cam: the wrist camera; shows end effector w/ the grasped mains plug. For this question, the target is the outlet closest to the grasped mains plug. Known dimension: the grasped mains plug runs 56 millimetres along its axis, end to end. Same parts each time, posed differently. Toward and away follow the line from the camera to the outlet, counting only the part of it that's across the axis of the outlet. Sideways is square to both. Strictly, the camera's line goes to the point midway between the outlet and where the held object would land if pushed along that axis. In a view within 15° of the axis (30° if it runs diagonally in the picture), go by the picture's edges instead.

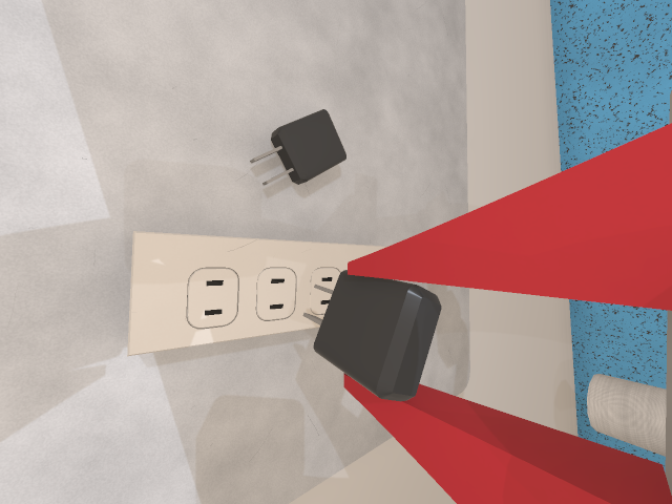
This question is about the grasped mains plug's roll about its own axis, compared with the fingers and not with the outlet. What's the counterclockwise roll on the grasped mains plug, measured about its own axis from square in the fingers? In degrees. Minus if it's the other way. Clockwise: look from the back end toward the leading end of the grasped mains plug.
-20
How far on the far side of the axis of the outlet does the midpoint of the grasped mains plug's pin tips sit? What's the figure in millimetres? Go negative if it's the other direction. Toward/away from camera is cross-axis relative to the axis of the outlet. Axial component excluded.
5.4
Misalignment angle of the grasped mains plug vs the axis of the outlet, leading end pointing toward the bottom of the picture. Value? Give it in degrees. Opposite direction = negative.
-3
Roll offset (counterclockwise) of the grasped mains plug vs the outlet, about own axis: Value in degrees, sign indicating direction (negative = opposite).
-20
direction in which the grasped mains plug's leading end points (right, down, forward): [-0.57, -0.06, 0.82]

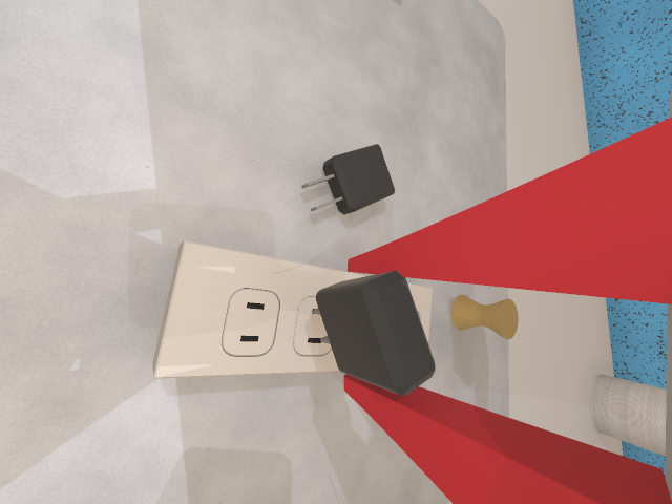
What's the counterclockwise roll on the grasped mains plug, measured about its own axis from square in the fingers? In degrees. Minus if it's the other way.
17
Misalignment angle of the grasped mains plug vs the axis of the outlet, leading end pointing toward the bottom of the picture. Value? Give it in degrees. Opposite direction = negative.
5
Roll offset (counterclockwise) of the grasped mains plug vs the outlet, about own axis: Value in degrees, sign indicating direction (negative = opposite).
25
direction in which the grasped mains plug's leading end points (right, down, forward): [-0.45, 0.20, 0.87]

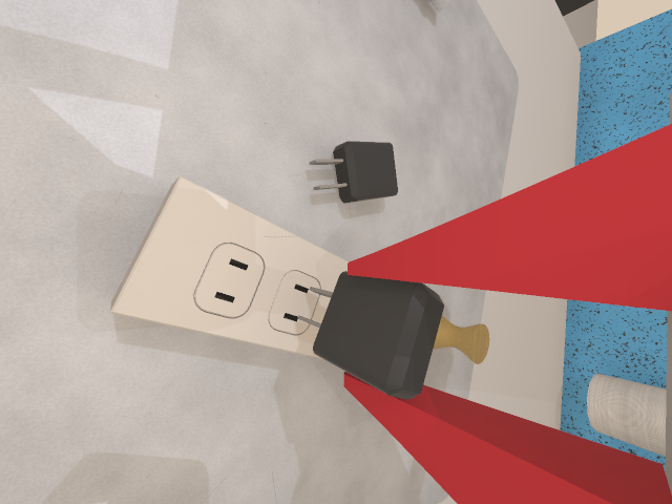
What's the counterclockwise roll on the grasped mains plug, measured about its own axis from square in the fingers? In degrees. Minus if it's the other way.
-23
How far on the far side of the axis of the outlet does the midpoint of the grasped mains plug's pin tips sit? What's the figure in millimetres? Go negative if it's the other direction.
4.2
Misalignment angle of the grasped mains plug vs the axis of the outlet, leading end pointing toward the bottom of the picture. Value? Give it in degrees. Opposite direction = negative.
0
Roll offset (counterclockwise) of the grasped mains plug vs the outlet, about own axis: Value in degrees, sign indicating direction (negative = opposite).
-3
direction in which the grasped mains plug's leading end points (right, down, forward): [-0.65, -0.04, 0.76]
